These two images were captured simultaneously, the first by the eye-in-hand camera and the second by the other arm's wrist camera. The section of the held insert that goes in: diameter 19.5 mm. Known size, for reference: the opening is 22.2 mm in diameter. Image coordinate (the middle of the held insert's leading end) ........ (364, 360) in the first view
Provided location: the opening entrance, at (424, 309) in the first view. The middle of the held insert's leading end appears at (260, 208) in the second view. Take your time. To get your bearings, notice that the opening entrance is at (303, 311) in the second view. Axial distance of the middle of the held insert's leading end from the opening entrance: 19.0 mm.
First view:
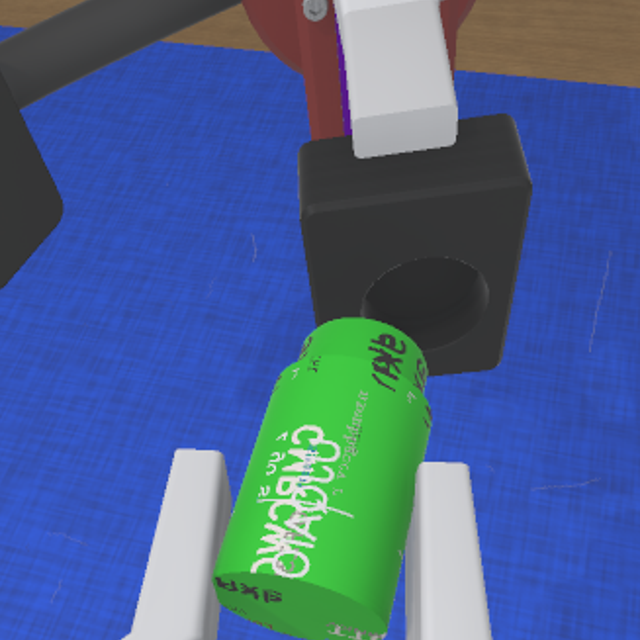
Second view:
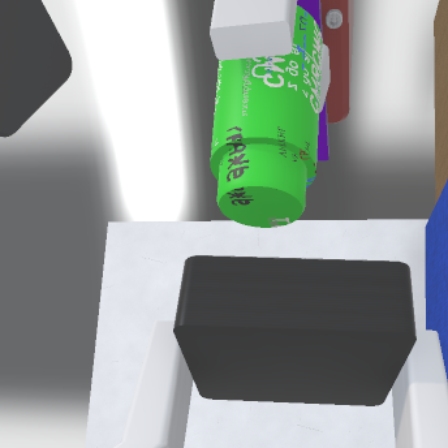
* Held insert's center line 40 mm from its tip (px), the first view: (299, 602)
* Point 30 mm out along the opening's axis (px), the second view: (306, 209)
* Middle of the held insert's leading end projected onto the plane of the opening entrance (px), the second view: (254, 279)
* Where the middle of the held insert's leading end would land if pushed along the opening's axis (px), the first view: (356, 271)
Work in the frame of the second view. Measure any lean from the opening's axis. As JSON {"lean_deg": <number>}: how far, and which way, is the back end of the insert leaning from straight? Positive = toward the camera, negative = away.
{"lean_deg": 16.3}
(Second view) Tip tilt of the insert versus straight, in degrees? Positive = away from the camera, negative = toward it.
+16.3°
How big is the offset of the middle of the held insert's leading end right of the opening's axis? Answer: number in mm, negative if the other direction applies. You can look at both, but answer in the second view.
-10.7
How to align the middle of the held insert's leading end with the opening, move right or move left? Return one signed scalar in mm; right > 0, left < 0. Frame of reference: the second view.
10.7
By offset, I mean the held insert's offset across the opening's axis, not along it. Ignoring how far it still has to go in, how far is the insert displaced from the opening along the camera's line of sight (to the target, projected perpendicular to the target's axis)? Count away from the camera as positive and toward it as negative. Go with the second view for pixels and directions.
-10.9 mm
